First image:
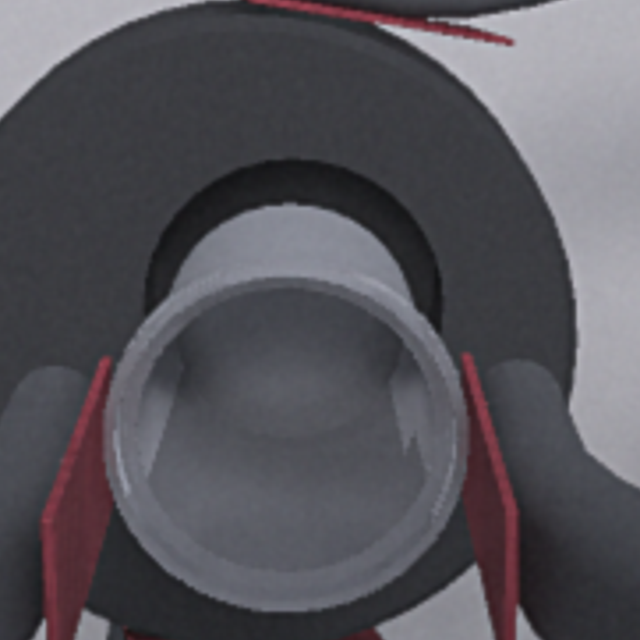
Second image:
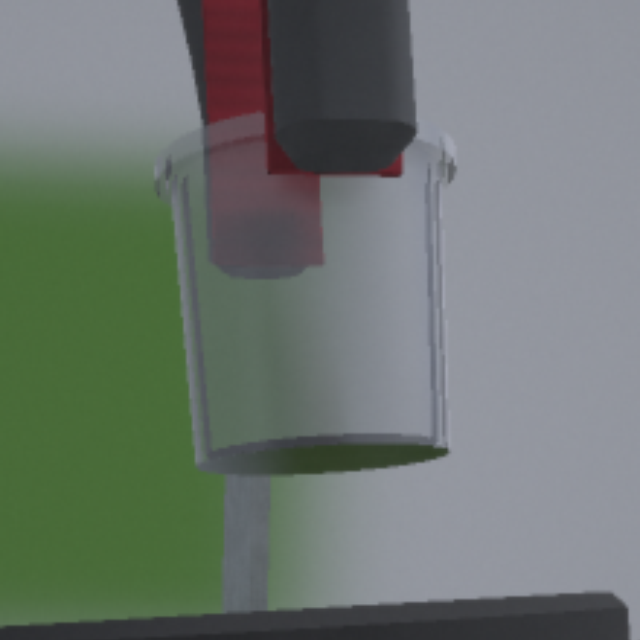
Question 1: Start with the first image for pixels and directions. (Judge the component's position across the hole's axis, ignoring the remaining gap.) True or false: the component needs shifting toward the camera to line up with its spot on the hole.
False
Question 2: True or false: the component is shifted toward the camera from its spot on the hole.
True
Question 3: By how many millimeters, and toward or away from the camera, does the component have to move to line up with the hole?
2.4 mm away from the camera.
